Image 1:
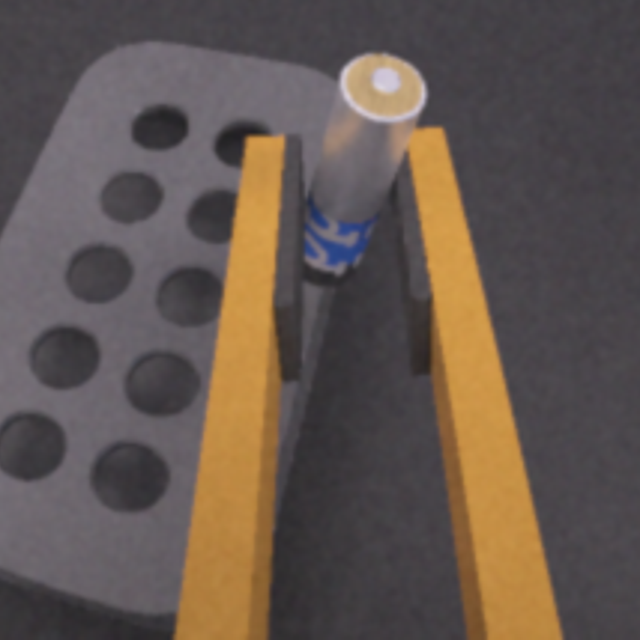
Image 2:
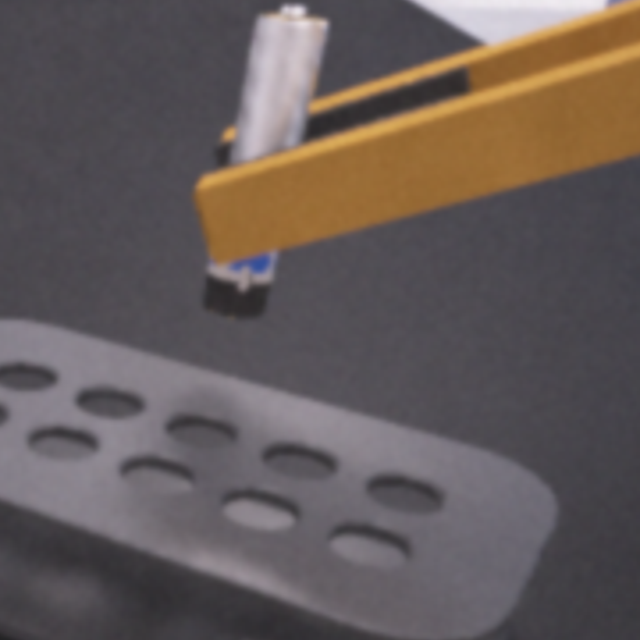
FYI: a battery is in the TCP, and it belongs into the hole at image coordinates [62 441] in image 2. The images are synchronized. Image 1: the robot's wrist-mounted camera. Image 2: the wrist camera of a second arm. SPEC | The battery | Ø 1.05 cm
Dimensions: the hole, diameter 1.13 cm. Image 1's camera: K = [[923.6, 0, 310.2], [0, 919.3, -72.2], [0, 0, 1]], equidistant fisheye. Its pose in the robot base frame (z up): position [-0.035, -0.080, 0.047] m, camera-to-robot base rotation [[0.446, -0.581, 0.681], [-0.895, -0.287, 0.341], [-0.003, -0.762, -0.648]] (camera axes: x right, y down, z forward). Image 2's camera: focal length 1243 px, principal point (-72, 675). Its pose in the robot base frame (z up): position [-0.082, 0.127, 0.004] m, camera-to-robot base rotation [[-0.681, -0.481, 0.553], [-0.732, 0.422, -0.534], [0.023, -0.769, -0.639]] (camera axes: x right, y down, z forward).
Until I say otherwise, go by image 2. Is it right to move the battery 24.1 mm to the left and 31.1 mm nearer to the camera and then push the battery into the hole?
Not yet. Tilt the battery's rear end 9° nearer to the camera, pivoting on its tip. Then make that move, and slide it straight in.
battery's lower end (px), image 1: (323, 259)
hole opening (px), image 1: (130, 195)
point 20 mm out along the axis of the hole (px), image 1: (112, 129)
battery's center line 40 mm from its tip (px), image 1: (377, 105)
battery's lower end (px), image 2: (232, 310)
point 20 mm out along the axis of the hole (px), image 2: (75, 321)
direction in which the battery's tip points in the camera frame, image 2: [-0.08, 0.85, 0.52]
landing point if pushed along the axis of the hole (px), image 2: (220, 372)
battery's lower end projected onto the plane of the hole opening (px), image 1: (323, 291)
